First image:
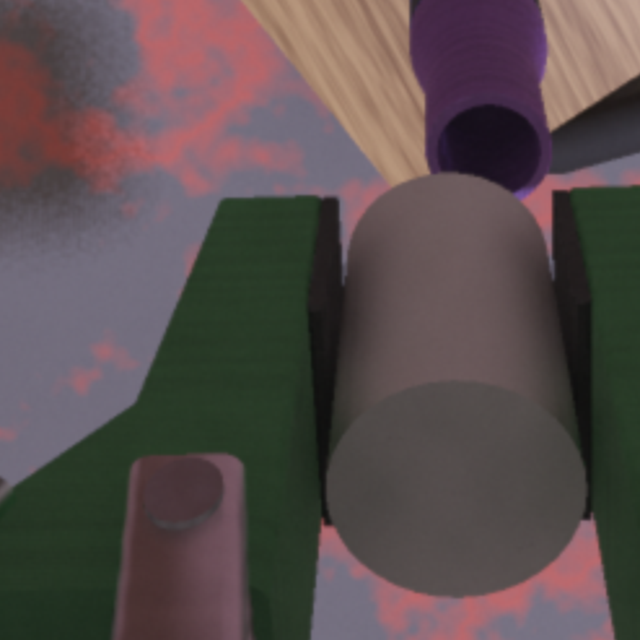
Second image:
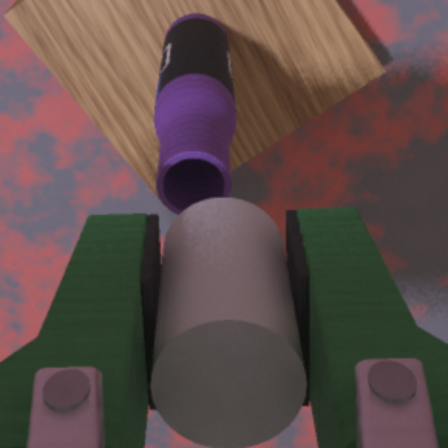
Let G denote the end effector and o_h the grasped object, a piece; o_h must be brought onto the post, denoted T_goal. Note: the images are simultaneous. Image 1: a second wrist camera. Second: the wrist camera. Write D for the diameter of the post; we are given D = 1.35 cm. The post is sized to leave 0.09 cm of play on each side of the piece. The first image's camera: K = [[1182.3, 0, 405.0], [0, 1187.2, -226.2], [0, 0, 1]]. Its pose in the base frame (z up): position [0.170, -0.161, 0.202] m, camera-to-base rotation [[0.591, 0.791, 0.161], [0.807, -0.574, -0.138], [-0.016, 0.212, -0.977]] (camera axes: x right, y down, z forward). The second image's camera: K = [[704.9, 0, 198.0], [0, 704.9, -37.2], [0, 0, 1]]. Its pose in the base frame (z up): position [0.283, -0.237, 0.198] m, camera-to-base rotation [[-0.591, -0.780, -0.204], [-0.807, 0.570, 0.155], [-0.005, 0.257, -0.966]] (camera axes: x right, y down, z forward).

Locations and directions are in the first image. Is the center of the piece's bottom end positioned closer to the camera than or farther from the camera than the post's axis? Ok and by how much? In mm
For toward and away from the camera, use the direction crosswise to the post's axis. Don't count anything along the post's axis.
farther, 0.1 mm
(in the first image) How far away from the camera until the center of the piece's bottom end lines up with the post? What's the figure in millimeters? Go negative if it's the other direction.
-0.1
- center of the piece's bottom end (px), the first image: (447,261)
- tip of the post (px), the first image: (488,152)
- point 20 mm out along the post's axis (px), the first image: (500,269)
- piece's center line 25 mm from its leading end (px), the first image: (455,486)
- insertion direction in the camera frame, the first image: [0.02, -0.21, 0.98]
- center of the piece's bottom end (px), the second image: (223,249)
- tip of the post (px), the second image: (193,185)
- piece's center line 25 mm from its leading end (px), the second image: (228,382)
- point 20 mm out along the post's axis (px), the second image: (192,260)
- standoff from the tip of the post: 18.1 mm
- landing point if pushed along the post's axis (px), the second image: (220,183)
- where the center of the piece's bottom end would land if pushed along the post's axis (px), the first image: (444,156)
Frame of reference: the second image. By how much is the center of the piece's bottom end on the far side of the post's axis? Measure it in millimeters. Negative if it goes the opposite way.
-0.4
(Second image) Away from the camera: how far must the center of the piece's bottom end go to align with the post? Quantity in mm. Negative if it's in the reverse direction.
0.4
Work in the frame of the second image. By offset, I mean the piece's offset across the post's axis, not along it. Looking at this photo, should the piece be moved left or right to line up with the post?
It should be moved left.
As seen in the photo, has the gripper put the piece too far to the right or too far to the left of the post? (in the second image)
It has put it too far to the right.
